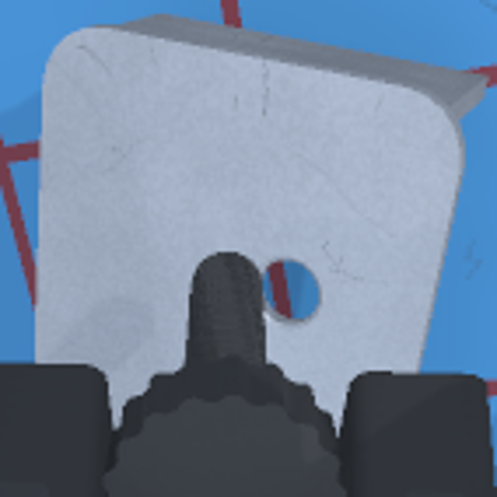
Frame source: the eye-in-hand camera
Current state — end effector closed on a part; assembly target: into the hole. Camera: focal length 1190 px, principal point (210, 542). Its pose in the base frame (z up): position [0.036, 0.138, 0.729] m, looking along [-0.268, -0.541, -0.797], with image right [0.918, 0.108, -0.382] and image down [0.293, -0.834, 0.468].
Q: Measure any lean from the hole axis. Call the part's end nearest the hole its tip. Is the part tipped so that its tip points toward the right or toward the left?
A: Its tip points toward the left.
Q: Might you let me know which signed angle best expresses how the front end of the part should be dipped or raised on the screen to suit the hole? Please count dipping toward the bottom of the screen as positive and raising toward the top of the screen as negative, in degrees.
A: +3.2°
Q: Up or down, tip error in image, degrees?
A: Up 3.2°
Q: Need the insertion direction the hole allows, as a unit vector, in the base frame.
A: [0.00, 0.00, -1.00]
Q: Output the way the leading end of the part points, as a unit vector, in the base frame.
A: [-0.37, 0.01, -0.93]
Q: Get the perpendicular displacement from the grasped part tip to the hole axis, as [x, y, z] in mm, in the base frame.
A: [0.6, -7.8, 0.0]
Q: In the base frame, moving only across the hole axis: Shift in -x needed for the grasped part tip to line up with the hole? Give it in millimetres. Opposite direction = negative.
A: -0.6
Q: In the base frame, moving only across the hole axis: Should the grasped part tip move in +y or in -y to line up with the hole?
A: -y
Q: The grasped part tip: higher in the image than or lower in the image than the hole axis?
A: higher
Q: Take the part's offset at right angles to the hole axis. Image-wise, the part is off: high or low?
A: High
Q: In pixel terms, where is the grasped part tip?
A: (226, 284)
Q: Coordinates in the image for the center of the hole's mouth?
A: (285, 293)
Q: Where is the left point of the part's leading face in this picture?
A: (191, 285)
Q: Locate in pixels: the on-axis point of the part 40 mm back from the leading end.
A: (224, 466)
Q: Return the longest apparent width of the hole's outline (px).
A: 66 px
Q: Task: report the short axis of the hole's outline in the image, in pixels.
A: 60 px
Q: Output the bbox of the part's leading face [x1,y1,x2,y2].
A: [191, 250, 261, 317]
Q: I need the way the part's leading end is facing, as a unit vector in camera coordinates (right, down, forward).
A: [0.02, -0.55, 0.83]
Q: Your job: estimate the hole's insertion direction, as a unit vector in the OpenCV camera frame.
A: [0.38, -0.47, 0.80]
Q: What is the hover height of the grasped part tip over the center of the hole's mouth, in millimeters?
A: 21.4 mm
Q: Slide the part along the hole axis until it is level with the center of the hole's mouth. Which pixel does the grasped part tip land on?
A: (290, 233)
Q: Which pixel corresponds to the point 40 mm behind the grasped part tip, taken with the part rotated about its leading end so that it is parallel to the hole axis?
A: (48, 426)
